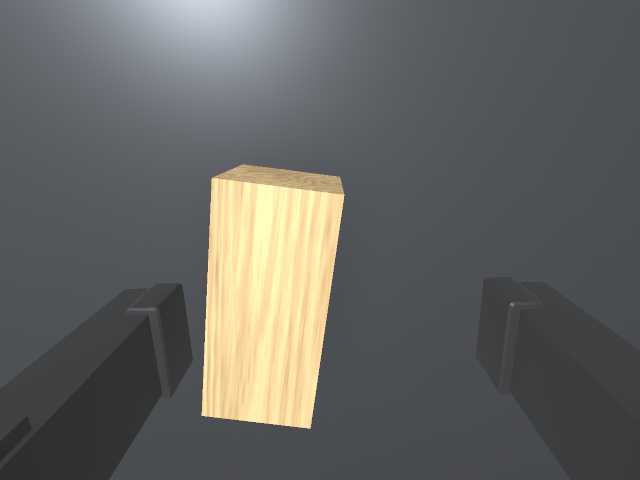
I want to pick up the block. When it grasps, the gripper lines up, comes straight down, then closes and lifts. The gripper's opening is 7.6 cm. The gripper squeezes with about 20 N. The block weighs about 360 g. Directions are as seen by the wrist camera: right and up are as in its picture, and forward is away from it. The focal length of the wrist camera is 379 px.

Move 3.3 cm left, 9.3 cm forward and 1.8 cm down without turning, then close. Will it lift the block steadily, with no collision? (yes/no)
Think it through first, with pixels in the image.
Open fingertips: (186, 318) and (336, 316)
Their height above the table: 7.7 cm
Way in: clear.
Between the pads: nothing. They close 0.8 cm short of it.
Answer: no
